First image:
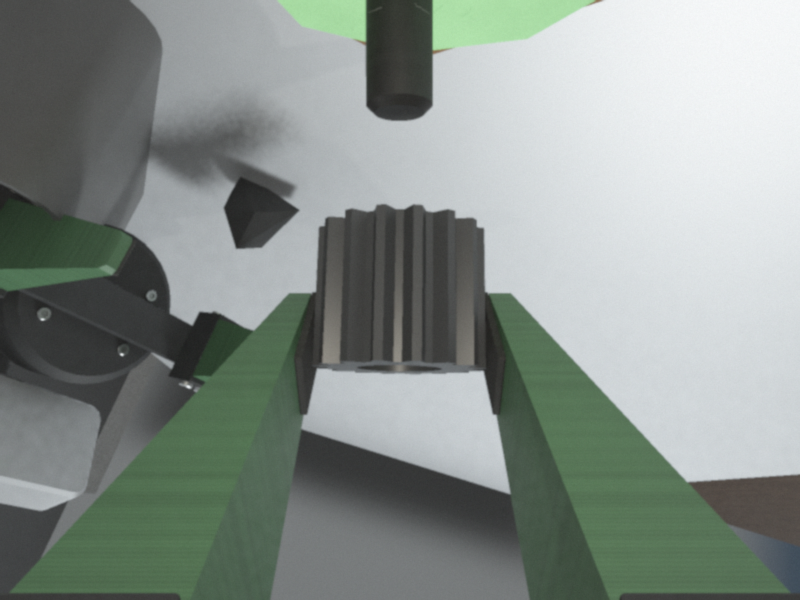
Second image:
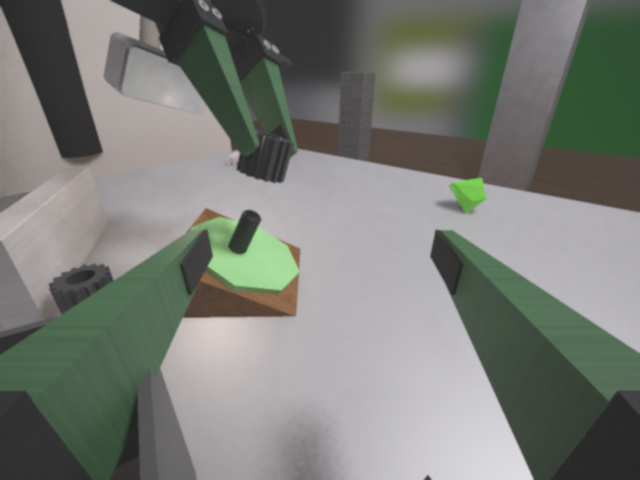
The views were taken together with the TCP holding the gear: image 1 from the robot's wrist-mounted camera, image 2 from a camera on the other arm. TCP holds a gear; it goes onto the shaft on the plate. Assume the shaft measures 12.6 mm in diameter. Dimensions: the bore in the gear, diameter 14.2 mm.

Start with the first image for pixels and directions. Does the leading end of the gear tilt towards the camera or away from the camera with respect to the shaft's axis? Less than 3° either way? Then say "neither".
away
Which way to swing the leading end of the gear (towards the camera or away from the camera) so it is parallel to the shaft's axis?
towards
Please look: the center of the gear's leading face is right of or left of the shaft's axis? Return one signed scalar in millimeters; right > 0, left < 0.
0.4
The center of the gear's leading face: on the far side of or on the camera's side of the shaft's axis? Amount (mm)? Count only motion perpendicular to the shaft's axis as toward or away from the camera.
camera's side, 7.2 mm
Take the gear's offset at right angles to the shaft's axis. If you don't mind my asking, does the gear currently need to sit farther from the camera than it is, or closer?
farther
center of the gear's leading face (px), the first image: (401, 233)
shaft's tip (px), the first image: (399, 113)
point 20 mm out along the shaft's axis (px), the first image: (399, 220)
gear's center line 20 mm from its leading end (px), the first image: (399, 347)
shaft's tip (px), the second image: (253, 213)
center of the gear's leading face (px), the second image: (260, 175)
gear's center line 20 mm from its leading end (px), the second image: (268, 141)
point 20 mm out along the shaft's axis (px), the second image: (265, 186)
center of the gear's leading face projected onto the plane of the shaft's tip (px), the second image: (246, 207)
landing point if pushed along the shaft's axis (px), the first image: (401, 100)
